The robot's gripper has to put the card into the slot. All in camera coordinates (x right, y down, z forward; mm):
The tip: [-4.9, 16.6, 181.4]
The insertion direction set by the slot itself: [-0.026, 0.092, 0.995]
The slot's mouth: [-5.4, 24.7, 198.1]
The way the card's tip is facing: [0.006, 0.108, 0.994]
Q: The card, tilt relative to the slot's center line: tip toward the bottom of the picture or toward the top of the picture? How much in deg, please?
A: down, 1°
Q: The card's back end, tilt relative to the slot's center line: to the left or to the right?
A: left
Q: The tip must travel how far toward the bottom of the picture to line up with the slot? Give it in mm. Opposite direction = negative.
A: +6.4
